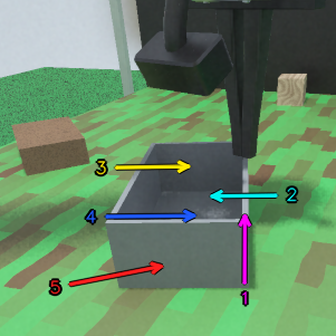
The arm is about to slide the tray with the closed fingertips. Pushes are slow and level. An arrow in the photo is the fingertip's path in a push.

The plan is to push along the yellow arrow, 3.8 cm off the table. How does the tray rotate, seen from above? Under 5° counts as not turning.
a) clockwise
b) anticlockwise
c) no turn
a
